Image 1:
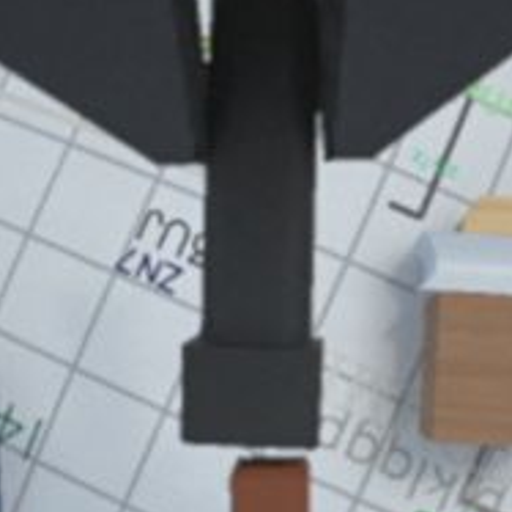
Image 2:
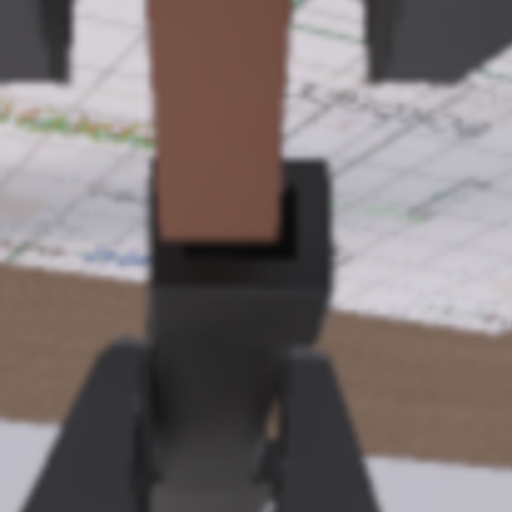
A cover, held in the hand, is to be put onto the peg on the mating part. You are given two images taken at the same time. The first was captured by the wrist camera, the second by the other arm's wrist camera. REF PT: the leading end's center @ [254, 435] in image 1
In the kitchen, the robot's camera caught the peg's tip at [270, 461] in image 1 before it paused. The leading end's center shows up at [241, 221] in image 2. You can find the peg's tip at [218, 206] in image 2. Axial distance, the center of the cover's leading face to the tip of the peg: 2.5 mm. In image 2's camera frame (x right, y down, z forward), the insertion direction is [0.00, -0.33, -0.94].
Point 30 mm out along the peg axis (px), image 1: [261, 139]
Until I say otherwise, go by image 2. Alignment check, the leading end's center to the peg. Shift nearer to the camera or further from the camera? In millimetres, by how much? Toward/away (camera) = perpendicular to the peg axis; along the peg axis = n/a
0.3 mm nearer
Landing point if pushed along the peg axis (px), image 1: [254, 460]
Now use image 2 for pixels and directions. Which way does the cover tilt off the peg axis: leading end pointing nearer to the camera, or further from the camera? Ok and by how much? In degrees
1° nearer
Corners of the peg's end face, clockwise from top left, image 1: [237, 454], [307, 454], [305, 468], [231, 469]
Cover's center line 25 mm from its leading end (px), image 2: [220, 359]
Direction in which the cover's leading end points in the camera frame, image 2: [0.05, -0.31, -0.95]
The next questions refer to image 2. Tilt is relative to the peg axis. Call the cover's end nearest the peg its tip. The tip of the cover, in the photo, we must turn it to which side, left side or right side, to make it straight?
left
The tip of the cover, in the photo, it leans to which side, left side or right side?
right
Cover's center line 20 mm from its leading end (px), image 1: [259, 222]
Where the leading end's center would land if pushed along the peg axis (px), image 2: [241, 203]
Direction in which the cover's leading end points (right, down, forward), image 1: [-0.03, 0.99, 0.14]
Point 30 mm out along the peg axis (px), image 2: [218, 379]
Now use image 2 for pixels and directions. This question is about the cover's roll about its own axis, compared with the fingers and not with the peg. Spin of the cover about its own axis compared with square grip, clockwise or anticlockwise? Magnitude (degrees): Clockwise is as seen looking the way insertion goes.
5° clockwise
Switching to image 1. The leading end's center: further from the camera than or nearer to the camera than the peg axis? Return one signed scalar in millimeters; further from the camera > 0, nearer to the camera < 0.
0.4
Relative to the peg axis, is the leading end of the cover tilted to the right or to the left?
Left
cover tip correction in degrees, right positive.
3
